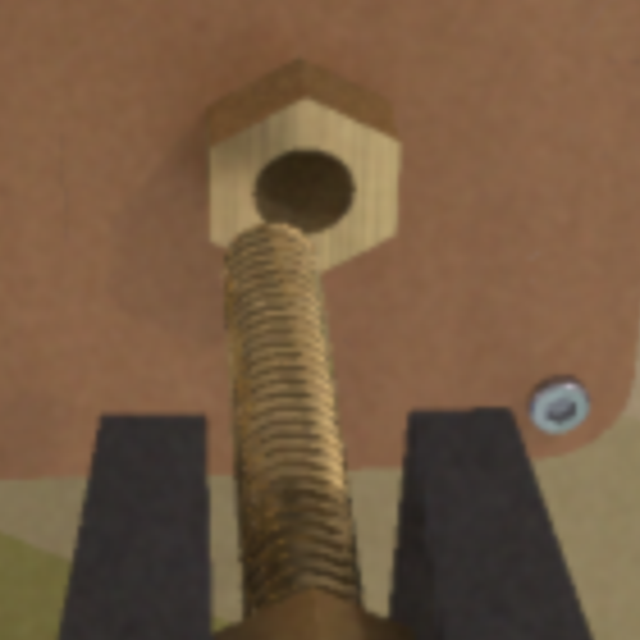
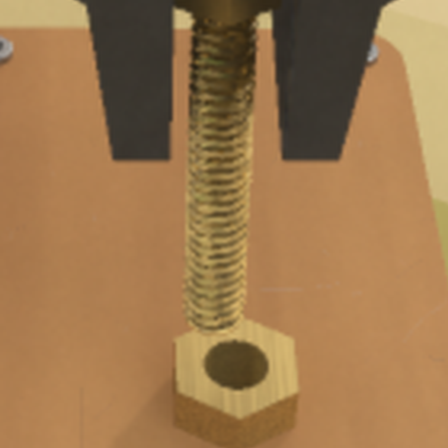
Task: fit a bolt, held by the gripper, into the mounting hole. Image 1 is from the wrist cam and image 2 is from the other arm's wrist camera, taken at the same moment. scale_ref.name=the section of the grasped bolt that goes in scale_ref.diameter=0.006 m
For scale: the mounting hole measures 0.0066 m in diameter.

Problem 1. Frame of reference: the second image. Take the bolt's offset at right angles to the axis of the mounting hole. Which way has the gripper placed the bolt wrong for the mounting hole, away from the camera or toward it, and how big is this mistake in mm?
Toward the camera, 0.6 mm.
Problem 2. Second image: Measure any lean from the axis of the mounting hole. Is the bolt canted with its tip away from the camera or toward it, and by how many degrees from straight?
Tip toward the camera, 3°
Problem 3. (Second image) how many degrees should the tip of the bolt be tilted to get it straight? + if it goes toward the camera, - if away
-3°
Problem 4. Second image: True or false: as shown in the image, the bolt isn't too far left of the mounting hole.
False
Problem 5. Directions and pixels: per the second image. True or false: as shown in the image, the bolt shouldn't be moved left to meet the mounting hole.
True
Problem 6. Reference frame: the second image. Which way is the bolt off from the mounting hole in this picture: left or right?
left
